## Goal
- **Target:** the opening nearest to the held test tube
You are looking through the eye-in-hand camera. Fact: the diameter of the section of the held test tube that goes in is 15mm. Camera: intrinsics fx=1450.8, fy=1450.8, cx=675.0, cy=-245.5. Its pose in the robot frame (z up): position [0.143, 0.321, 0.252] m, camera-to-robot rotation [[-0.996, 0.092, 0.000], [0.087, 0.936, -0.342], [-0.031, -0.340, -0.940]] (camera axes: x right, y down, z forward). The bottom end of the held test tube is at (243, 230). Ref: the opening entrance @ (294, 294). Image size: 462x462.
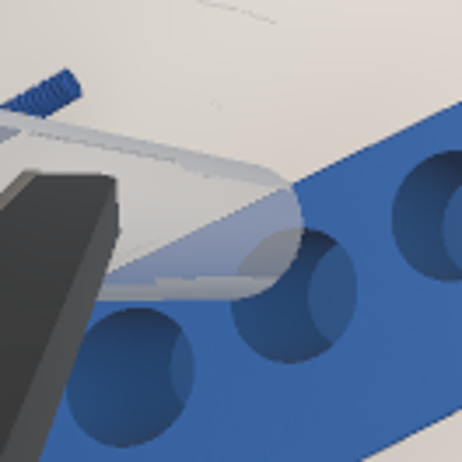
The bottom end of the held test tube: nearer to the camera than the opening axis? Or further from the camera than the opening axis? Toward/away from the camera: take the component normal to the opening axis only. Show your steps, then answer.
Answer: Tip at (243, 230), opening at (294, 294)
Gap along the axis ≈ 32.7 mm
Pushed straight in, it lands at (316, 238)
Its miss has a component of 15.4 px nearer to the camera
Scale that way ≈ 7.15 px/mm
Offset = 15.4 / 7.15 = 2.2 mm
Answer: Nearer
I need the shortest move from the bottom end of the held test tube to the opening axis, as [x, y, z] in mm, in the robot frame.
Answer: [3.0, 7.1, 0.0]
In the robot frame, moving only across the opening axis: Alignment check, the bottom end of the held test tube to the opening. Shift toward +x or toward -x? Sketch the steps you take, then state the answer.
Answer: Move toward the bottom of the picture ≈ 7.4 mm, along [0.12, 0.99, 0.00]
Move further from the camera ≈ 2.2 mm, along [0.99, -0.12, 0.00]
x: 7.4 × 0.12 + 2.2 × 0.99 = 3.1 mm
Answer: +x
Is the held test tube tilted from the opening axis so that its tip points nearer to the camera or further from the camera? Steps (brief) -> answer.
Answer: Tip at (243, 230)
20 mm back along its center line: (173, 223)
If it were straight, that would be at (183, 224)
The difference has a component of 10.1 px further from the camera
At about 9.37 px/mm, that's 10.1 / 9.37 = 1.1 mm
Its tail end leans asin(1.1 / 20) = 3° that way, so its tip points nearer to the camera
Answer: Nearer
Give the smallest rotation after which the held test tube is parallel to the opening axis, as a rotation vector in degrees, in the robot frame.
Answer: [0, -3, 0]
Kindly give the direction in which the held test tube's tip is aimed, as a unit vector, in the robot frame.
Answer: [-0.05, 0.01, -1.00]
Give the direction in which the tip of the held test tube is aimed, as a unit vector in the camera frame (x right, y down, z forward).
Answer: [0.09, 0.34, 0.94]
